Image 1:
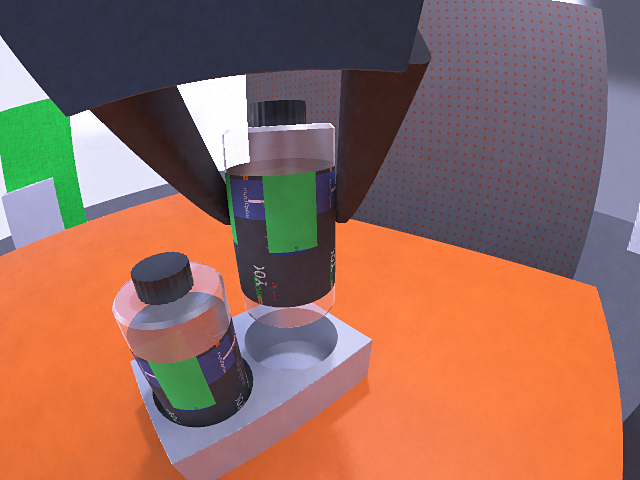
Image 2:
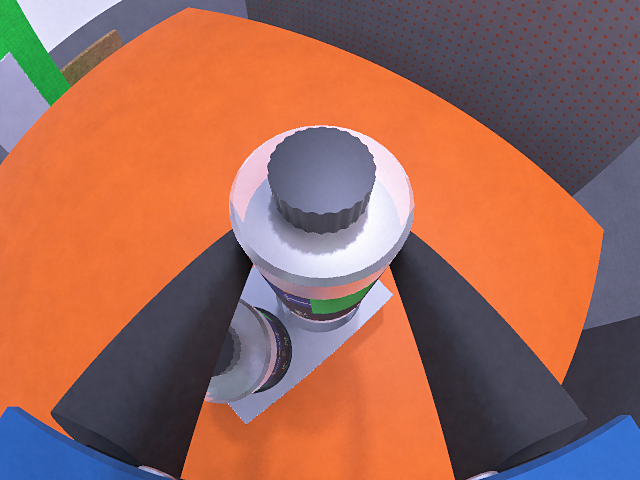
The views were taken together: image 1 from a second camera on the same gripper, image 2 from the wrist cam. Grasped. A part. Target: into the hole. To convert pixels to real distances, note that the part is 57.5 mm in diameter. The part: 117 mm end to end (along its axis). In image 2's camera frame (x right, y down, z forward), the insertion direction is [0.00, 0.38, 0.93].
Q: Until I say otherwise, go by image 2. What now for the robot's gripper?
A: It's lined up and straight, so slide it straight in.
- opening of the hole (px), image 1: (290, 335)
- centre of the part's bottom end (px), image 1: (289, 300)
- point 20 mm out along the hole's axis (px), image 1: (288, 313)
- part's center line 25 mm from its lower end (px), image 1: (286, 265)
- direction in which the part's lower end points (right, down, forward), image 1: [0.02, 0.92, 0.40]
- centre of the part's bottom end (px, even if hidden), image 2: (321, 278)
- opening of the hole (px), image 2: (319, 288)
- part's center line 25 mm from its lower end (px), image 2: (321, 267)
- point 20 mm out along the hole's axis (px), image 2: (319, 282)
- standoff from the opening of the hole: 31.0 mm
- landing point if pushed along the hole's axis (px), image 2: (321, 288)
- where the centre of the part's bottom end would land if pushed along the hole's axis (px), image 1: (292, 335)
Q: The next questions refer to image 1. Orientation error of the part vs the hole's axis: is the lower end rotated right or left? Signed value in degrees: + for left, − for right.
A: 0
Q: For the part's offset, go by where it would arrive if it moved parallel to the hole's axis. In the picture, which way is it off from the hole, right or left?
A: right
